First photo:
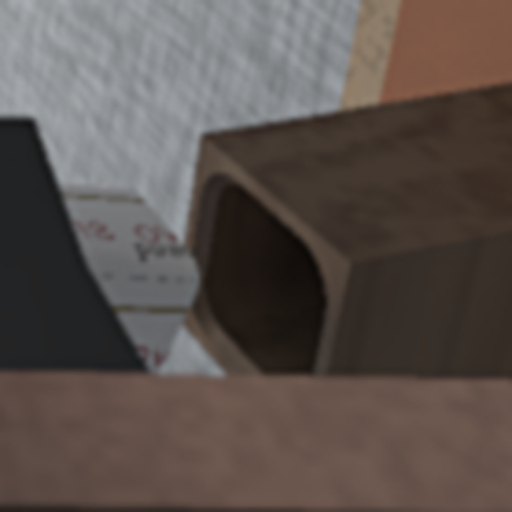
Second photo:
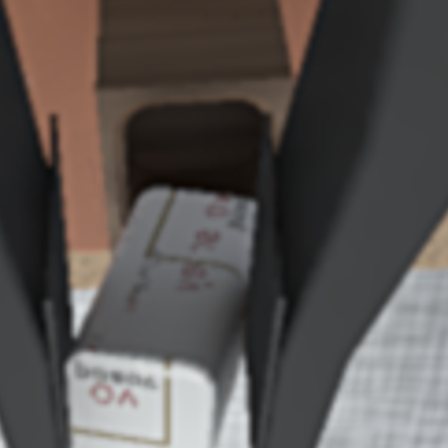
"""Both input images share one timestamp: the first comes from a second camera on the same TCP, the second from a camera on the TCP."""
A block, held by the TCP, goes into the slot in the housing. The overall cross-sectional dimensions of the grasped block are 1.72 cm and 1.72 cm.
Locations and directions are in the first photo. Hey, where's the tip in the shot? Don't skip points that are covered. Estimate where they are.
(137, 284)

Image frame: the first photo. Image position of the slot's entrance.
(251, 292)

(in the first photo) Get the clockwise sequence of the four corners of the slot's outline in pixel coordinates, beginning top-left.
(212, 169), (324, 270), (293, 423), (190, 309)

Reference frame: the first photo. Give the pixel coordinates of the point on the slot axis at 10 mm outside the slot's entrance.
(170, 308)

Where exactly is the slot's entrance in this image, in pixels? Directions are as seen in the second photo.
(197, 174)

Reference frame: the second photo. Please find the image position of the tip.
(201, 250)

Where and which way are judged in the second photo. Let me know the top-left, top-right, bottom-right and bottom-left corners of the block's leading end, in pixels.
(140, 187), (266, 202), (259, 309), (141, 293)

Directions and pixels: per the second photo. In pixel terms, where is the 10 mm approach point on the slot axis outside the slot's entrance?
(200, 213)

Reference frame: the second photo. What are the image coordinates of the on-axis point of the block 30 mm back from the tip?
(147, 391)

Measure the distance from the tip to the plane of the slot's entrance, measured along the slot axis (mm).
11 mm

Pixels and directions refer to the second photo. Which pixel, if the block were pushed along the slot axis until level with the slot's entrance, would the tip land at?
(198, 205)

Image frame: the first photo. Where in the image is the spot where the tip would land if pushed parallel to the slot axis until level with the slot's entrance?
(226, 267)

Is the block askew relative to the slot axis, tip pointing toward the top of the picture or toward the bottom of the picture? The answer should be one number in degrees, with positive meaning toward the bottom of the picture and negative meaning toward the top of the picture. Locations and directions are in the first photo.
10

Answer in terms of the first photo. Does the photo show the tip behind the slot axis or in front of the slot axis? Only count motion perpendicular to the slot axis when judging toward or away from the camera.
behind

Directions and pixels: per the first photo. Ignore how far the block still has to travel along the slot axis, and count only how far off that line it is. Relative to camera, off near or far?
Far

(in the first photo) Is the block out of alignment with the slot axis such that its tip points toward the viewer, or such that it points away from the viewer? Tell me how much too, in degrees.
away, 10°

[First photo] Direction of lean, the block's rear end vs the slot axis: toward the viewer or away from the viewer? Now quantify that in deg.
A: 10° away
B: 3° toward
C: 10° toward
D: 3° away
C

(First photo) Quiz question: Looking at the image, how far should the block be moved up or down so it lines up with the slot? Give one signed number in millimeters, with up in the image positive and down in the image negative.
-3 mm

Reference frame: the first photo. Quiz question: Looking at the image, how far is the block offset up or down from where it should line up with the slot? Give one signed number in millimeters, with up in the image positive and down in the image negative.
+3 mm

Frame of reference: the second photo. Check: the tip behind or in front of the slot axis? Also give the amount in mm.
behind, 5 mm

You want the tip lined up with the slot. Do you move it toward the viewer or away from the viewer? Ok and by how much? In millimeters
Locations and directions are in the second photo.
toward, 5 mm
